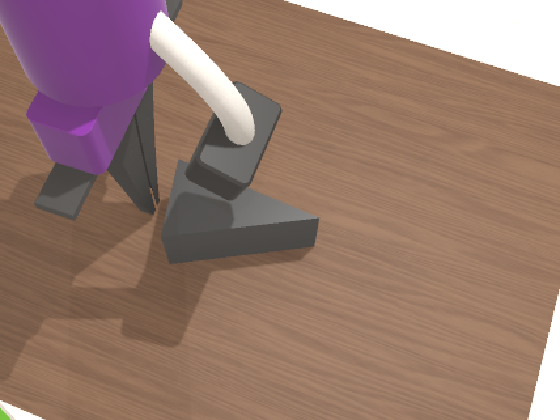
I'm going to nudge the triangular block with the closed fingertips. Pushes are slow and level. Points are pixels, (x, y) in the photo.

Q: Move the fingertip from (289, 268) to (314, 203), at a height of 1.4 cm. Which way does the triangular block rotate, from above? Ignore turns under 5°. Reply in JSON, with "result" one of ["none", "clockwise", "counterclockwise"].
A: {"result": "counterclockwise"}
